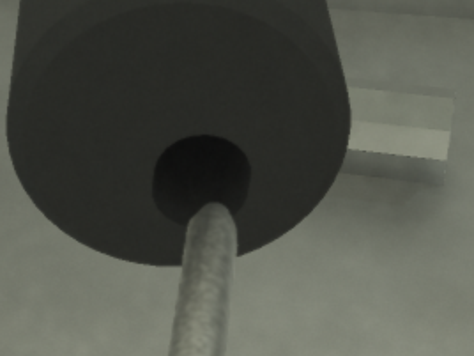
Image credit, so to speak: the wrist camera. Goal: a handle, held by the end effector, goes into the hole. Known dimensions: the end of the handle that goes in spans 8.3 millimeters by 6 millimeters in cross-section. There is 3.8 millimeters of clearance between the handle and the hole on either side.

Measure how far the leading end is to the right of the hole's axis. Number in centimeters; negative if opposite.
0.1

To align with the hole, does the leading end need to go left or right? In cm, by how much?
Left, 0.1 cm

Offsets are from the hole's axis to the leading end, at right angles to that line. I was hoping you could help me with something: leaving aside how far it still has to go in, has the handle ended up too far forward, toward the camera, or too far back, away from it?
forward

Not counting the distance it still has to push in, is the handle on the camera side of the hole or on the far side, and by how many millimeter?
On the camera side, 8 mm.

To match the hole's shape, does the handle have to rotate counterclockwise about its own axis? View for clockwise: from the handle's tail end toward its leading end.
No

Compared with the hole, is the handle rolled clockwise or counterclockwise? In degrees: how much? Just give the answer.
Counterclockwise, 12.6°

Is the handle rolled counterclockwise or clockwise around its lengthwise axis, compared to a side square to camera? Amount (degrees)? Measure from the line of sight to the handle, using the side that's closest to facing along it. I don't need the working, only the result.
Counterclockwise, 10.3°

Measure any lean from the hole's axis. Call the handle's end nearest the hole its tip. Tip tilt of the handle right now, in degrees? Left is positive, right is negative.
-7.4°

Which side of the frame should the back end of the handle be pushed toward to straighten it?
Right

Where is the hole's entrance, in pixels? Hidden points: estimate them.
[201, 182]

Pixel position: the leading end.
[215, 218]

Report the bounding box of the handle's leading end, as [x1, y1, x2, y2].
[200, 202, 229, 234]

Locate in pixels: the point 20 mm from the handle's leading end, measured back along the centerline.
[201, 320]

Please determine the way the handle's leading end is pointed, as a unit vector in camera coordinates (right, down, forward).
[0.12, -0.58, 0.81]

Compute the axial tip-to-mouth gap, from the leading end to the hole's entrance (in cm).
1.9 cm

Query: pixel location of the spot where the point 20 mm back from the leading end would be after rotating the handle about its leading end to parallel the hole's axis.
[224, 321]

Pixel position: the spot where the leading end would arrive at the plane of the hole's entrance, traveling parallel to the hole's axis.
[207, 135]
